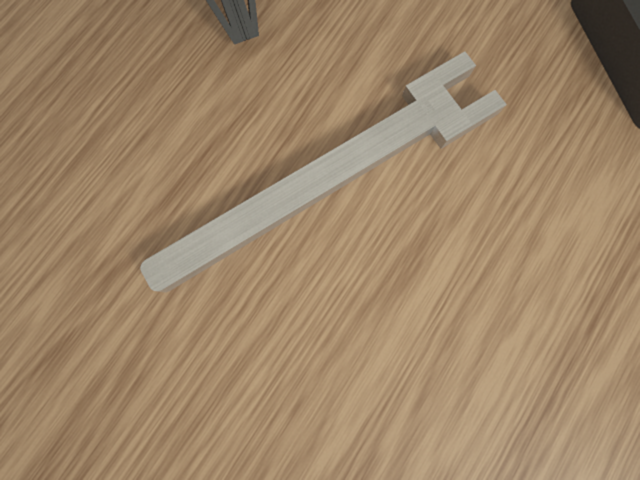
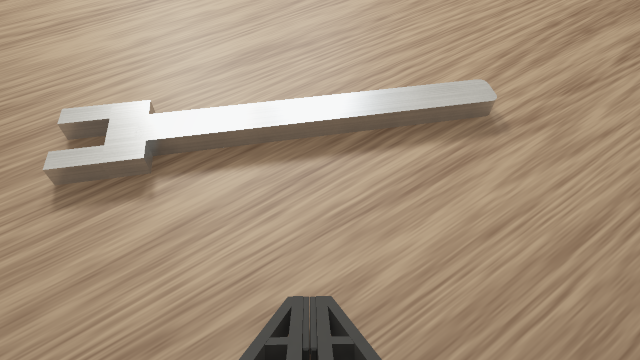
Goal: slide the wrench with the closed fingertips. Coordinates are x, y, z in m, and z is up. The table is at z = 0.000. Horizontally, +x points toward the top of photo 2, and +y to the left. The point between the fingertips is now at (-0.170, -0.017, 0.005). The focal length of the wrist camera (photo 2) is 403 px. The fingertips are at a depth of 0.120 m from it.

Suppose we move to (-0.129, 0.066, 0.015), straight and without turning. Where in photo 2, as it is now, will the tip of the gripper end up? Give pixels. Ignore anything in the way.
(66, 173)

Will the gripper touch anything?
No

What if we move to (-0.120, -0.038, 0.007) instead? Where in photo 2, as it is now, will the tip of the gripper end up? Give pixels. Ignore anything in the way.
(367, 172)

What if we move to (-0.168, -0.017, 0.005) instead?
(310, 298)

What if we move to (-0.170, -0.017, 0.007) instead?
(309, 302)
